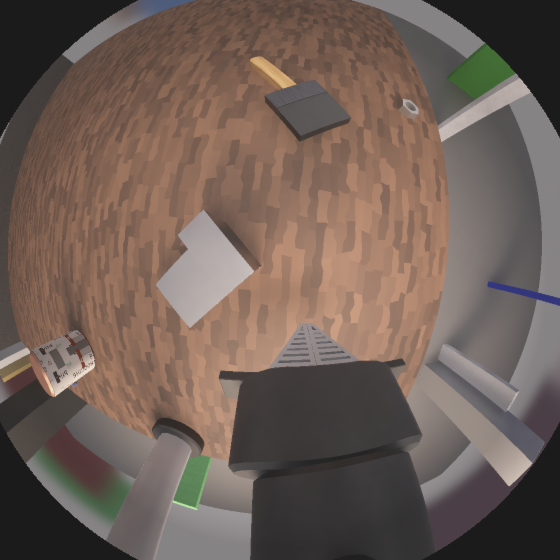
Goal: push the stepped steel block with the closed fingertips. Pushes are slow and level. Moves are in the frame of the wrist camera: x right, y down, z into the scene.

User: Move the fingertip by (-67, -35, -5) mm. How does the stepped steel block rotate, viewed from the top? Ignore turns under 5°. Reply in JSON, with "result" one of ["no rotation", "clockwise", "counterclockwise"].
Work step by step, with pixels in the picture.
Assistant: The push goes from (306, 325) to (213, 279).
In the picture, it goes mostly left.
The center of mass is at (210, 267). Projected to the push's height, it's at (197, 270).
The push's line passes through the center of mass.
Pushing left, through the center of mass, slides it with almost no turn.
Answer: {"result": "no rotation"}

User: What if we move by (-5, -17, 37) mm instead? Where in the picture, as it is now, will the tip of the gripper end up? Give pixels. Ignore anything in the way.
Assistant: (295, 298)

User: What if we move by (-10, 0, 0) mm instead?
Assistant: (293, 326)

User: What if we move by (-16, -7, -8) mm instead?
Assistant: (285, 319)

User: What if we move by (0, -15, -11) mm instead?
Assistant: (308, 307)
